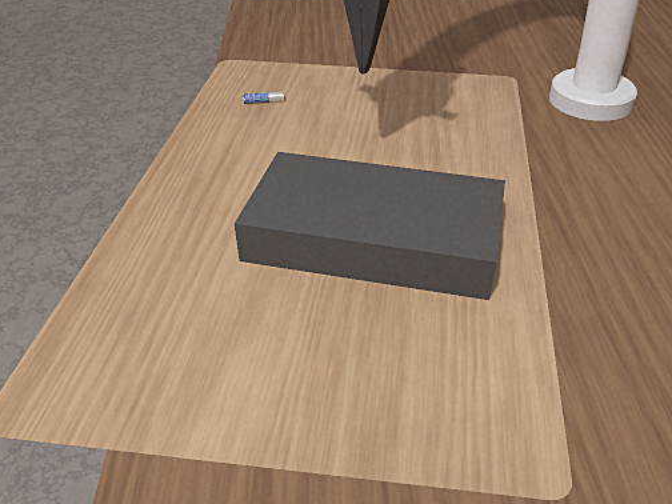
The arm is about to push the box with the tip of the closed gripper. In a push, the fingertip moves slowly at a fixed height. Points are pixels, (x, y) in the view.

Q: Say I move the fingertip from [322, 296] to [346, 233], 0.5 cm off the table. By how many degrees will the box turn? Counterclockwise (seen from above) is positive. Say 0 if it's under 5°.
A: -22
